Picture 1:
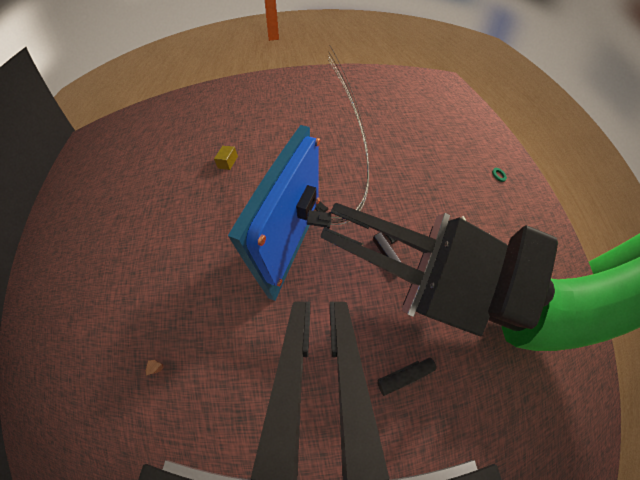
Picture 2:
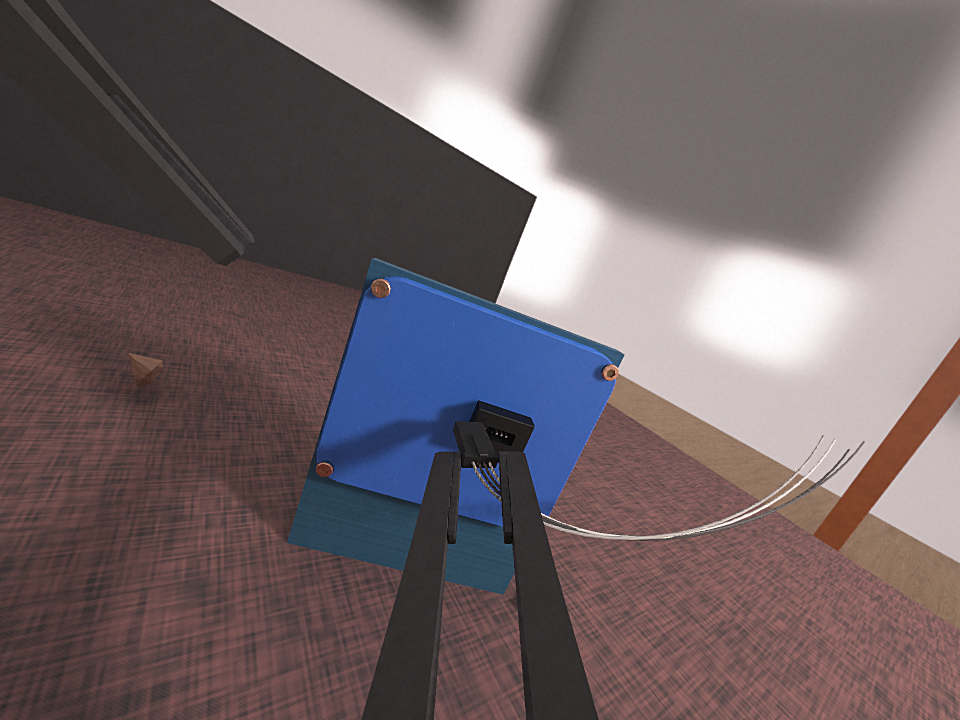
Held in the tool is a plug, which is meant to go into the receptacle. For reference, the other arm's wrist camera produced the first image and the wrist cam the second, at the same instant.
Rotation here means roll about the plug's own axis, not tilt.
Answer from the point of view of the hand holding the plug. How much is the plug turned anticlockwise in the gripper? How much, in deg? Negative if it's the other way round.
-17

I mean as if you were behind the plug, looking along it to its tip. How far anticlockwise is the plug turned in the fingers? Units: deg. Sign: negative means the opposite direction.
-17
